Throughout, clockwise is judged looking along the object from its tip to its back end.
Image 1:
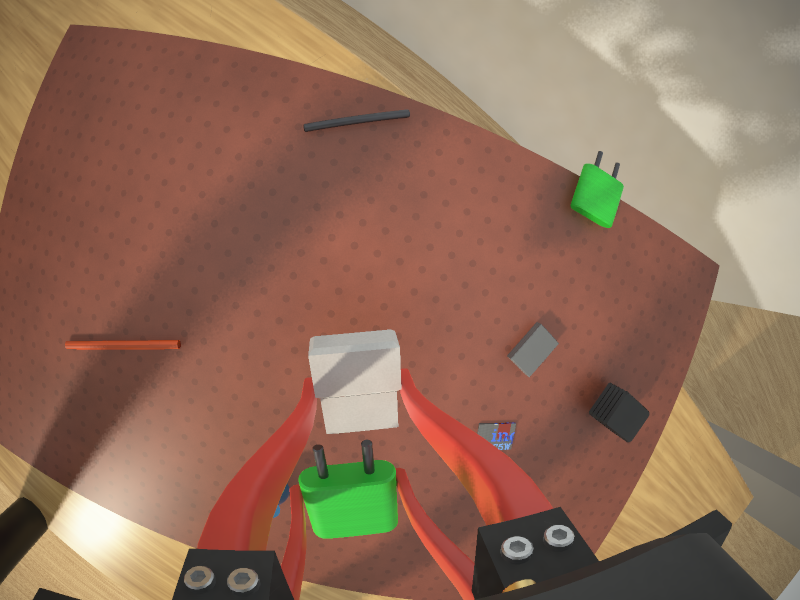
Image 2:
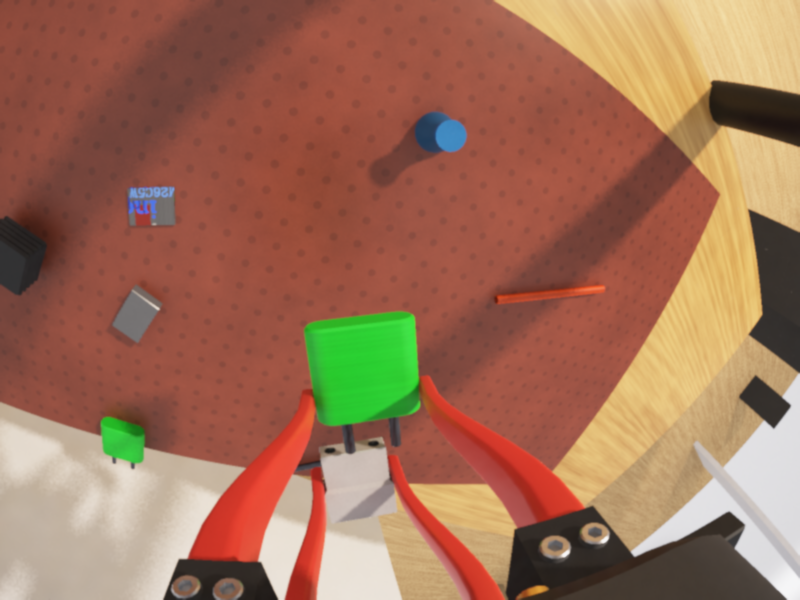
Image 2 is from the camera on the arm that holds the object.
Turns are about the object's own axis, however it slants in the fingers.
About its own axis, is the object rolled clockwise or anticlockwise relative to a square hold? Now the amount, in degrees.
clockwise, 5 deg
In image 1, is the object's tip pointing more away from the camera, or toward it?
toward
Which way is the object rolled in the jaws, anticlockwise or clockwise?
clockwise
